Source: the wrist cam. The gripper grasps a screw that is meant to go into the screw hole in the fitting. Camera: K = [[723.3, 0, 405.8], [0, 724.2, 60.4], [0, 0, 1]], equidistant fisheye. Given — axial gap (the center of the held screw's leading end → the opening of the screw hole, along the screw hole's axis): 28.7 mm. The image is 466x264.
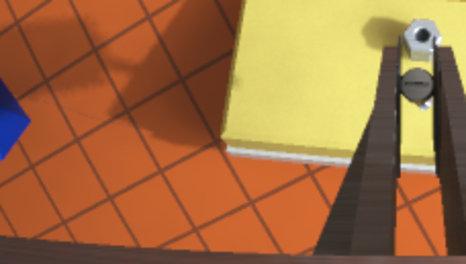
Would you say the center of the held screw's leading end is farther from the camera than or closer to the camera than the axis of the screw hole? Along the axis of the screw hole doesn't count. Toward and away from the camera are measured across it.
Closer
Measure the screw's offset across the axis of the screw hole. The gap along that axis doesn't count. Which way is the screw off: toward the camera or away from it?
Toward the camera, 28.7 mm.
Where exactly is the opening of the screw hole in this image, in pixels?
(422, 34)
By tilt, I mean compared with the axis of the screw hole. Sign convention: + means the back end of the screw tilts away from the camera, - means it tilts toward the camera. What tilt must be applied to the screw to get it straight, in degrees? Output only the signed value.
+6
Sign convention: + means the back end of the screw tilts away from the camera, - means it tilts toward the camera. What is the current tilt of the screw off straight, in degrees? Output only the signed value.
-6
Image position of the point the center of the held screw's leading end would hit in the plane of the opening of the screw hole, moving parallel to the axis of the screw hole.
(421, 129)
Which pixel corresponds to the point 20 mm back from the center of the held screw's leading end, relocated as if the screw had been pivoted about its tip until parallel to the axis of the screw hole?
(426, 78)
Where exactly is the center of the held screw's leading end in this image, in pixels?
(424, 102)
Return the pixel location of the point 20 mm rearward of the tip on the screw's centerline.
(417, 86)
